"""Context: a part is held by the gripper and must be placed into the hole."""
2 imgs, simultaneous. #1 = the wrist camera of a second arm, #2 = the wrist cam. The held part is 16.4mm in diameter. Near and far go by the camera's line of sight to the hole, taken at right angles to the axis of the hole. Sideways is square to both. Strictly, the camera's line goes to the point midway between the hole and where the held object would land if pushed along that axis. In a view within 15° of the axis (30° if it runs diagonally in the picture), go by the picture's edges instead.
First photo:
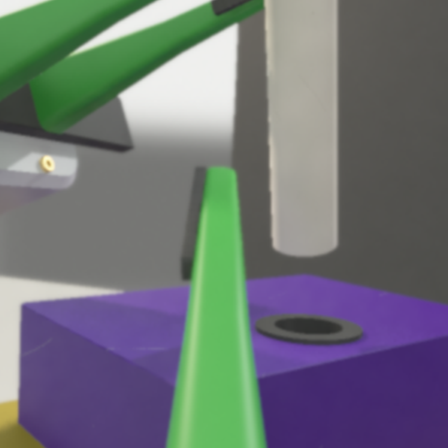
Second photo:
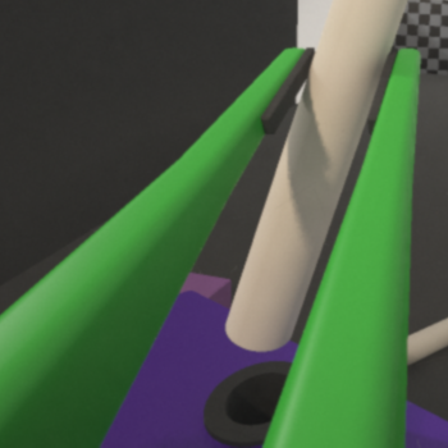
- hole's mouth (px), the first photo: (308, 325)
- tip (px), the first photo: (304, 243)
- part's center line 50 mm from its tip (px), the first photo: (301, 46)
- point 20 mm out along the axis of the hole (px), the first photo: (312, 249)
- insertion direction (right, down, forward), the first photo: [-0.04, 1.00, 0.06]
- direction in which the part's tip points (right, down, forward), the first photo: [0.05, 0.94, 0.32]
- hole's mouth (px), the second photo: (262, 397)
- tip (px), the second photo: (259, 328)
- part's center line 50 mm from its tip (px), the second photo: (320, 148)
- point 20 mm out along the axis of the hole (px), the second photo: (263, 327)
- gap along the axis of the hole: 21.3 mm
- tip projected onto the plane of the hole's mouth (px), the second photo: (259, 403)
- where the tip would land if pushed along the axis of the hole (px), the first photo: (300, 324)

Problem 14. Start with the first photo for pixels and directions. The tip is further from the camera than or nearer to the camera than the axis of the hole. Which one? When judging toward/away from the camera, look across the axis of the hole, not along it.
further

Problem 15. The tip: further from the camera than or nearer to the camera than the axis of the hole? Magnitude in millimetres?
further, 0.7 mm

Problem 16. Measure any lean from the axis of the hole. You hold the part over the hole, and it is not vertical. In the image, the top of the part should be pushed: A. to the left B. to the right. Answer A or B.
B

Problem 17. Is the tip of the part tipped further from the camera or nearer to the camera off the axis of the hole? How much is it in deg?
further, 16°

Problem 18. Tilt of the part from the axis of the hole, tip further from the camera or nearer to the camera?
further

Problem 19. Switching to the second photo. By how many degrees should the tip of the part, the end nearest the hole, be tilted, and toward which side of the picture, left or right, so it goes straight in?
16° to the right

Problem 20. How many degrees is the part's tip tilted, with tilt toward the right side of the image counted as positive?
-16°
